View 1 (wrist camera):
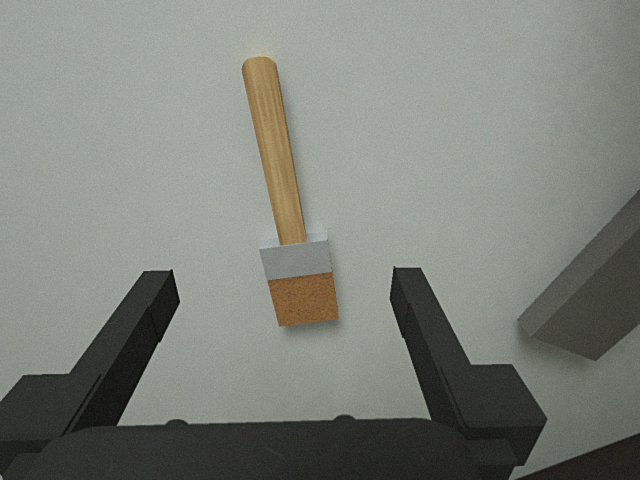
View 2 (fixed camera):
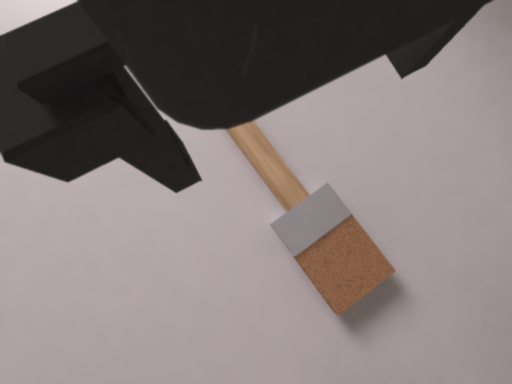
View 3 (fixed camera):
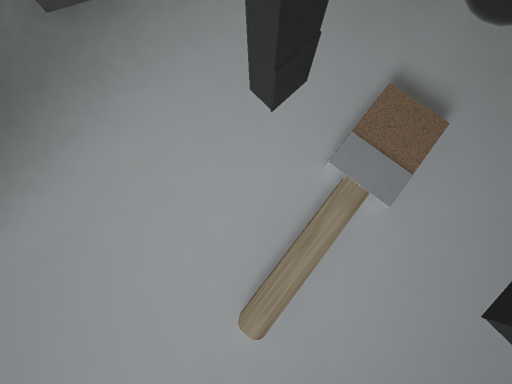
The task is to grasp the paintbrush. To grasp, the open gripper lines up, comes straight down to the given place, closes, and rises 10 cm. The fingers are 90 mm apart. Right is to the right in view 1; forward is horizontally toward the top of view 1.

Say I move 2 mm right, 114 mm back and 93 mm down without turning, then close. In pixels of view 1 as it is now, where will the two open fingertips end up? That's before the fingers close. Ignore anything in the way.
(244, 331) and (355, 329)

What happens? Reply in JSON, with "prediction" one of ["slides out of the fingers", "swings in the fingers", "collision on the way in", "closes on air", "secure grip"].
{"prediction": "closes on air"}

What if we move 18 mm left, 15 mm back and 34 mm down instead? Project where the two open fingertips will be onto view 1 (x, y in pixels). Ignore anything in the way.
(168, 270) and (340, 267)
